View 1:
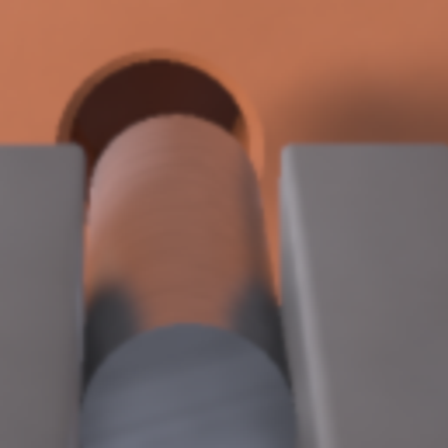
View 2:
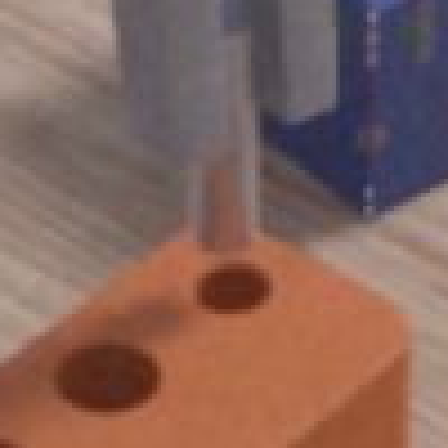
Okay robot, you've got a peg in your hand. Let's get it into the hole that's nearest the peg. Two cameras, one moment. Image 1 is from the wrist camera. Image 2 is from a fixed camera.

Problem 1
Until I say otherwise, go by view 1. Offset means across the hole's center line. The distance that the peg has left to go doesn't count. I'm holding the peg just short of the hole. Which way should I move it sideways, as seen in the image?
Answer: Left.

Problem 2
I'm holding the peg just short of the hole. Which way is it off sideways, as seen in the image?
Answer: Right.

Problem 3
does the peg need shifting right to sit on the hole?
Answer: no
